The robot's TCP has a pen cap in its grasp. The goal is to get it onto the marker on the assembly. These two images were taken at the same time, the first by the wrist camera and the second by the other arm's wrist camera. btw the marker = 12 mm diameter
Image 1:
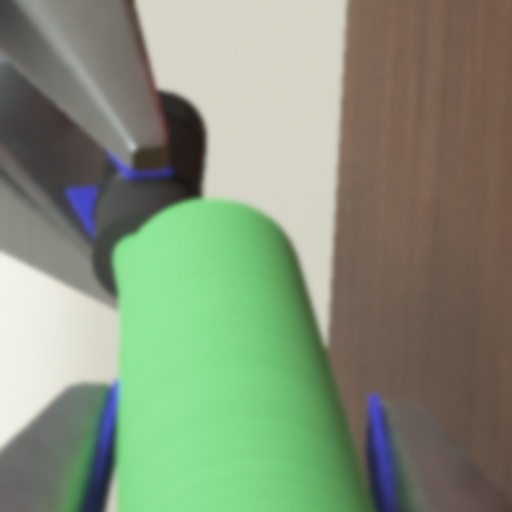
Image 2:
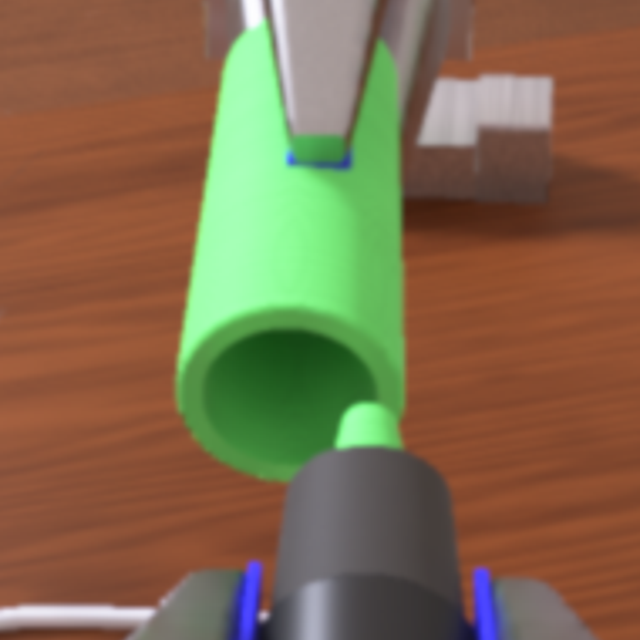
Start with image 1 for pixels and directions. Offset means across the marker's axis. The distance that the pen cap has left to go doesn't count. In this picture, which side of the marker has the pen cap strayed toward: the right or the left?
It has strayed toward the right.
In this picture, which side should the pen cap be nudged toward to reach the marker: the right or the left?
It should be nudged toward the left.
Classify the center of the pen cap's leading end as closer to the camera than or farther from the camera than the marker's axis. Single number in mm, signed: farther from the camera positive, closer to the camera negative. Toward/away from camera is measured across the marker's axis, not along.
-6
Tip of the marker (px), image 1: (136, 289)
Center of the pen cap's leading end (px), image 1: (211, 282)
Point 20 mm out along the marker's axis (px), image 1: (121, 391)
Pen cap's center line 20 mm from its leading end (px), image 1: (226, 392)
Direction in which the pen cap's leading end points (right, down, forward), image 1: [-0.05, -0.25, 0.97]
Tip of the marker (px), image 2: (369, 423)
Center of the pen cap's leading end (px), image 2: (289, 398)
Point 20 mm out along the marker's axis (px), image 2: (371, 240)
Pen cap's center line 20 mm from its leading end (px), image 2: (299, 248)
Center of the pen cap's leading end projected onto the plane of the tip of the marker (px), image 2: (283, 498)
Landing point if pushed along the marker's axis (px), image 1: (212, 238)
